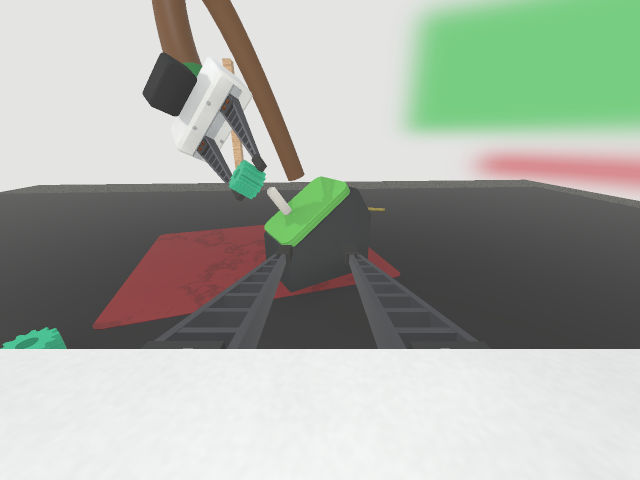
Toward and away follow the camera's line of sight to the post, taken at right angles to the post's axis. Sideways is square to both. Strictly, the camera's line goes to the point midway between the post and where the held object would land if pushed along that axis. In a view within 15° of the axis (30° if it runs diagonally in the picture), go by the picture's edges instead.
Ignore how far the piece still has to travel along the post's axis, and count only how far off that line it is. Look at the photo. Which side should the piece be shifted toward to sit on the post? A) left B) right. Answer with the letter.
B
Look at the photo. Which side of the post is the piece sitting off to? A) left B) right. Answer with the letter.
A
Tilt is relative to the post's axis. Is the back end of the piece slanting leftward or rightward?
It slants leftward.
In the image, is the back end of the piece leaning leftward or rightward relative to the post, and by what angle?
Leftward, 20°
